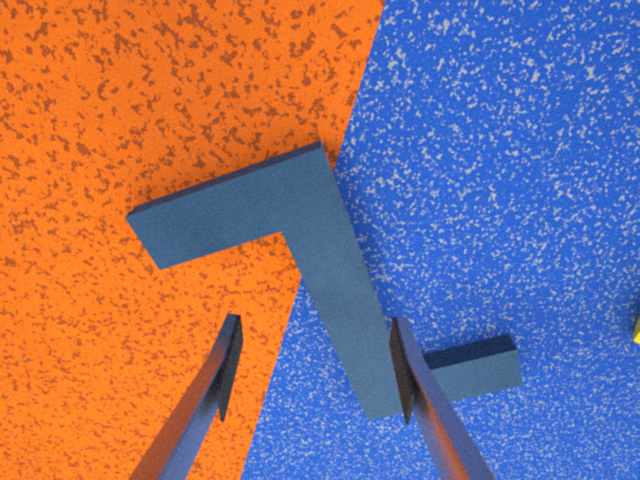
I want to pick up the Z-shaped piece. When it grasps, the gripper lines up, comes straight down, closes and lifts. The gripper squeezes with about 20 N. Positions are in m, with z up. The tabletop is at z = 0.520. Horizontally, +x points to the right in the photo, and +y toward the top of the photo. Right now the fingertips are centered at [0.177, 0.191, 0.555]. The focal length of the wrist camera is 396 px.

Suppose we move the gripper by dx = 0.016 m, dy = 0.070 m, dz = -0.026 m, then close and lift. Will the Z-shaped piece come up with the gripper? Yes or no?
No
